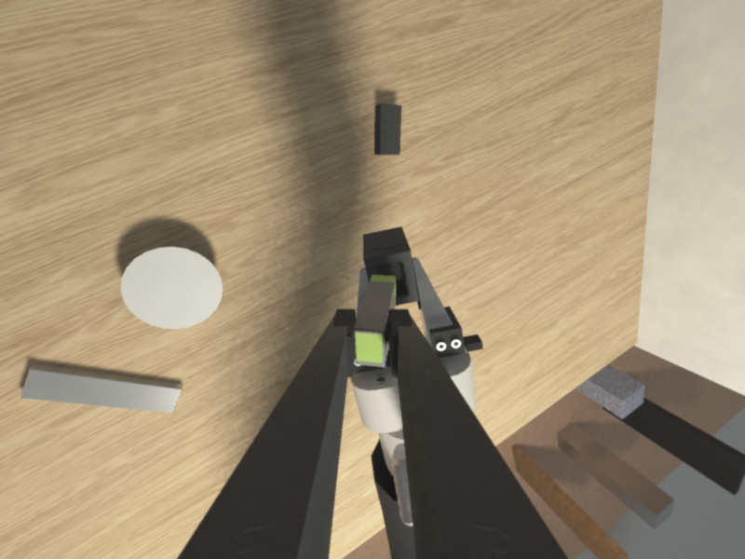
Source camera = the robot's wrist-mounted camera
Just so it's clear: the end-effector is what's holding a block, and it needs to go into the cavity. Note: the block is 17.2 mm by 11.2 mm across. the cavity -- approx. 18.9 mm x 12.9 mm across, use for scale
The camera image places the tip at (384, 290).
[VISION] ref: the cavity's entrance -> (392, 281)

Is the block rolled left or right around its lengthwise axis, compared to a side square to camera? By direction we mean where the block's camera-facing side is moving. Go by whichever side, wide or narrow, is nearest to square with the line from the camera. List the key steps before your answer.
Across its tip, its midline runs from (373, 290) to (394, 291)
Square to the camera, that would run from (374, 288) to (394, 293)
So it's rolled about 12° left
Answer: Left
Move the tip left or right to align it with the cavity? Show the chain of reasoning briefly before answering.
Tip at (384, 290), cavity at (392, 281)
Gap along the axis ≈ 6.4 mm
Pushed straight in, it lands at (383, 284)
Its miss has a component of 9.5 px left
Scale that way ≈ 2.02 px/mm
Offset = 9.5 / 2.02 = 4.7 mm
Answer: Right
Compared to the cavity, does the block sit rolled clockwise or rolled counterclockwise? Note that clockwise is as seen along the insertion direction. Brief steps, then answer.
Across its tip, its midline runs from (373, 290) to (394, 291)
Matched to the cavity, that would run from (374, 291) to (394, 289)
So it's rolled about 11° clockwise
Answer: Clockwise
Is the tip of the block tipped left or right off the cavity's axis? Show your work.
Tip at (384, 290)
30 mm back along its center line: (374, 328)
If it were straight, that would be at (388, 327)
The difference has a component of 14.5 px left
At about 2.53 px/mm, that's 14.5 / 2.53 = 5.7 mm
Its rear end leans asin(5.7 / 30) = 11° that way, so its tip points right
Answer: Right
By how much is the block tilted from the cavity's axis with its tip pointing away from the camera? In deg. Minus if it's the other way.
0
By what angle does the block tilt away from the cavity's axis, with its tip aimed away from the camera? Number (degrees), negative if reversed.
0
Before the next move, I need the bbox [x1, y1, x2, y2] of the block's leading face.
[373, 275, 394, 305]
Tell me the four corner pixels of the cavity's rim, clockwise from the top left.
(375, 267), (402, 261), (408, 295), (383, 300)
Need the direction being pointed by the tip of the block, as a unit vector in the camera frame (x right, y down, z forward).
[0.16, -0.47, 0.87]
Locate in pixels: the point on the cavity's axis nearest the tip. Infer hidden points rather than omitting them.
(393, 287)
